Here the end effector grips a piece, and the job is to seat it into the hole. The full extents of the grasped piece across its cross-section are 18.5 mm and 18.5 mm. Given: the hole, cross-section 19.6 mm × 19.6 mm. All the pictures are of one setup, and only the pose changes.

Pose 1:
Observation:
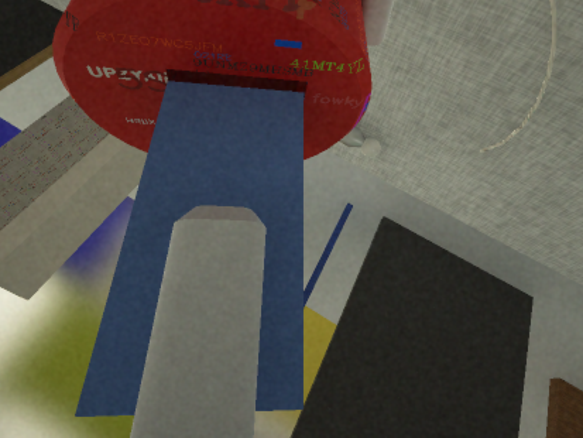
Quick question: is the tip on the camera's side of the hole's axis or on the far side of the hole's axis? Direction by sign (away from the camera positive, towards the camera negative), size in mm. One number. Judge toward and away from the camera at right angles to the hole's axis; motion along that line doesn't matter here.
0.0
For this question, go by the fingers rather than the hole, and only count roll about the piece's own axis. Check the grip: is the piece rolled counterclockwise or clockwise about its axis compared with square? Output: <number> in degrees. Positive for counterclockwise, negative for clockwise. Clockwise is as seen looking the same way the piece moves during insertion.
0
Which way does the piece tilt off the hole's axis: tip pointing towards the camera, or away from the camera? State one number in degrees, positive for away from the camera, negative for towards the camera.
0
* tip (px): (237, 123)
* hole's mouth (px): (238, 115)
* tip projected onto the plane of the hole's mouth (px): (238, 115)

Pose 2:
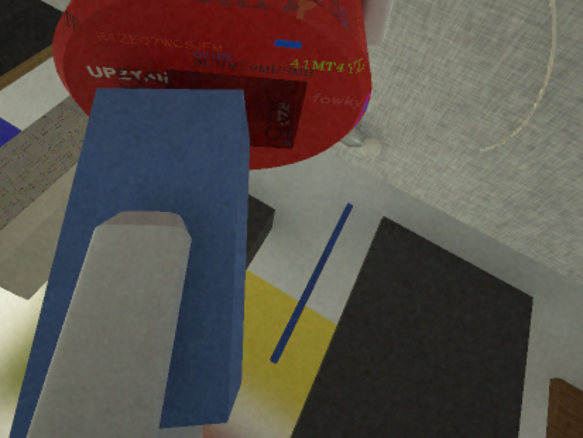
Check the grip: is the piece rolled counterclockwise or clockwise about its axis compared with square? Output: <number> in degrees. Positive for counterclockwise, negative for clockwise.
0
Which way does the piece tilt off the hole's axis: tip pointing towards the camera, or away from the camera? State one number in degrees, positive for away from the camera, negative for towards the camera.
-8
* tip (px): (185, 118)
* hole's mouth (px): (238, 115)
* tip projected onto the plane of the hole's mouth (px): (188, 108)

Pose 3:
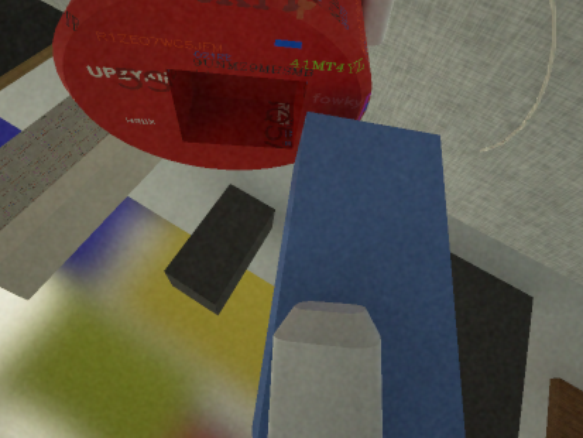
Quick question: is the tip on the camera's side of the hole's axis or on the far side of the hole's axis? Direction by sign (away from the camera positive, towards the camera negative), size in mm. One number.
+1.2
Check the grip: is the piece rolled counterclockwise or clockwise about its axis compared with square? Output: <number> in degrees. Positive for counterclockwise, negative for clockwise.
-21
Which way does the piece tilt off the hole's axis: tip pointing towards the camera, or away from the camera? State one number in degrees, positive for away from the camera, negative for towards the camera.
-2
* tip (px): (357, 152)
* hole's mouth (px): (238, 115)
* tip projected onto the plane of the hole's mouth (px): (354, 120)

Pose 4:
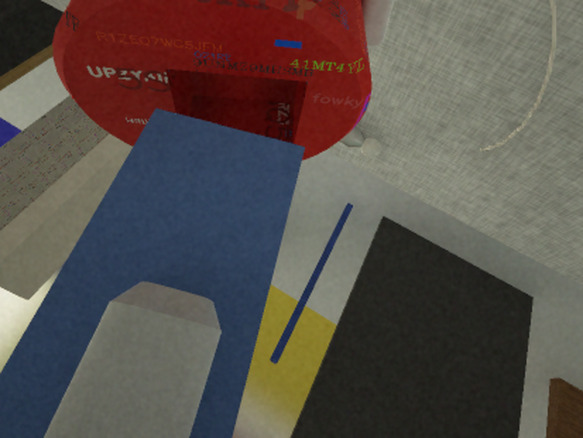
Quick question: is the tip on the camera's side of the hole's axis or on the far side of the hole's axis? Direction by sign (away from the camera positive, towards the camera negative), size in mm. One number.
-2.4
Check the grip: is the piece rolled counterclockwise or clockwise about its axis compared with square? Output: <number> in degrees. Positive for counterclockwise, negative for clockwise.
+6
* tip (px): (231, 163)
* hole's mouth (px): (238, 115)
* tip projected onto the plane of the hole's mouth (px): (239, 106)

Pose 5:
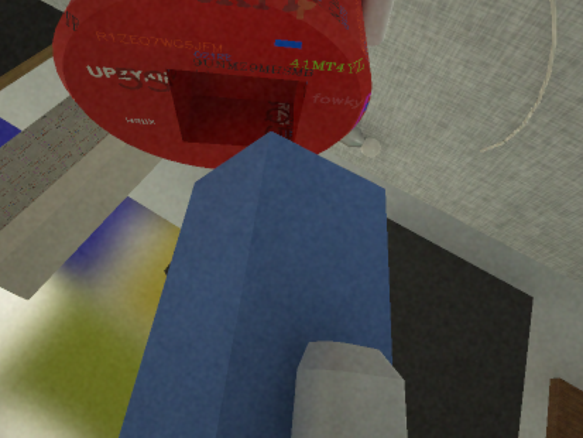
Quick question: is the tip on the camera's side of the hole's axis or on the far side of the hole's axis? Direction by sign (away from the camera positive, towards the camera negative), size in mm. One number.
-3.3
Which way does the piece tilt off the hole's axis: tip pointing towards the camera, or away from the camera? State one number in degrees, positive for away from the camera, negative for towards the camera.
+1
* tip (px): (287, 184)
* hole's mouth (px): (238, 115)
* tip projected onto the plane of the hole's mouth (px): (289, 106)

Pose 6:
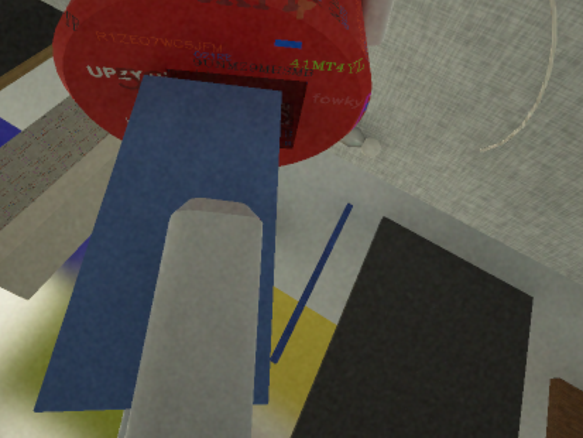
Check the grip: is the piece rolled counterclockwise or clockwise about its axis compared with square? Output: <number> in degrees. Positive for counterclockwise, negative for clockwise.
+10
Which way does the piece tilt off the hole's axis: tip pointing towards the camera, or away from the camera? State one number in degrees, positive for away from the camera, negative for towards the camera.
0
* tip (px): (214, 119)
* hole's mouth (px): (238, 115)
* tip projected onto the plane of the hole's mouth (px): (215, 113)

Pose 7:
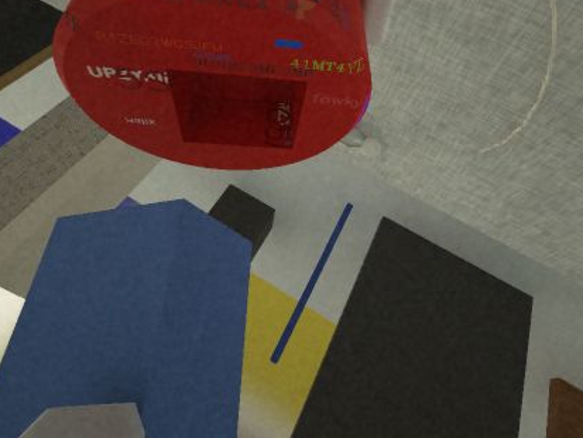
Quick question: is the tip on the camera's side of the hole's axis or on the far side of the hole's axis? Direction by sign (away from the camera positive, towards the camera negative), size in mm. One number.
+6.3
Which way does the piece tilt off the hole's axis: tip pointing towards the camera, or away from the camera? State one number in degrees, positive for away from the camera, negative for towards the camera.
0
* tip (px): (164, 230)
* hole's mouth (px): (238, 115)
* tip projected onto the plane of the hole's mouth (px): (186, 128)

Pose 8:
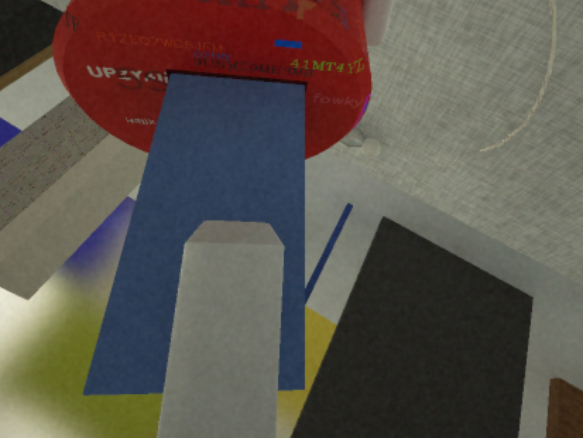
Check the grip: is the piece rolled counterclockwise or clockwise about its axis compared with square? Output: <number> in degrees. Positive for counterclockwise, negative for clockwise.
+6
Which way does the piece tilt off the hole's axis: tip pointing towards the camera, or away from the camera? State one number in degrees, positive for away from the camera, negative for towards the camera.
0
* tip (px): (239, 115)
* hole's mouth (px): (238, 115)
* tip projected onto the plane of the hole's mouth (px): (239, 115)
